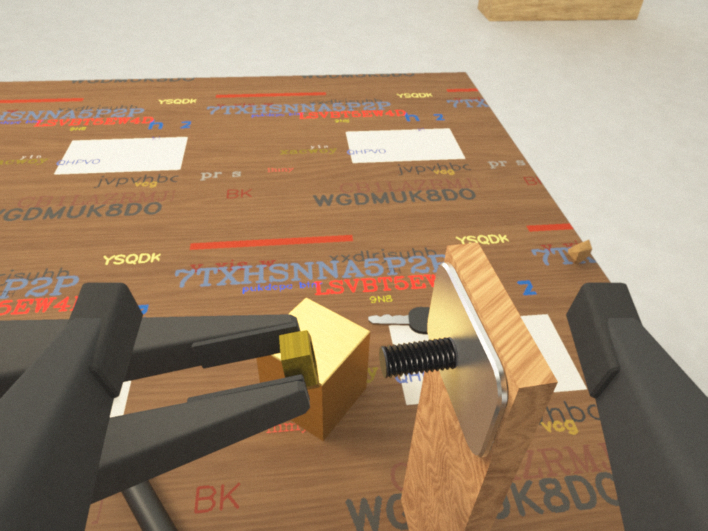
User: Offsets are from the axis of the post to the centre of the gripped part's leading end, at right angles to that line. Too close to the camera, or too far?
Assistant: Too far.
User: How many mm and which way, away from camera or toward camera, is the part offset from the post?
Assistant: 2.4 mm away from the camera.
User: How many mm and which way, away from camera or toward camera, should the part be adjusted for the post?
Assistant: 2.4 mm toward the camera.
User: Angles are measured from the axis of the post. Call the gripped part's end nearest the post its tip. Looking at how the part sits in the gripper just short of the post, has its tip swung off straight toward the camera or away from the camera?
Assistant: Its tip has swung 8° toward the camera.
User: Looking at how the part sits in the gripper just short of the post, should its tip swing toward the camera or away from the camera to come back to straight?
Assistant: Its tip should swing 8° away from the camera.
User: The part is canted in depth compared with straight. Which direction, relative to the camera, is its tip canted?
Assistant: Toward the camera
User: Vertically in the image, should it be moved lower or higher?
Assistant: Lower
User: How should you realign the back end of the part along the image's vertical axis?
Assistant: Tilt it up
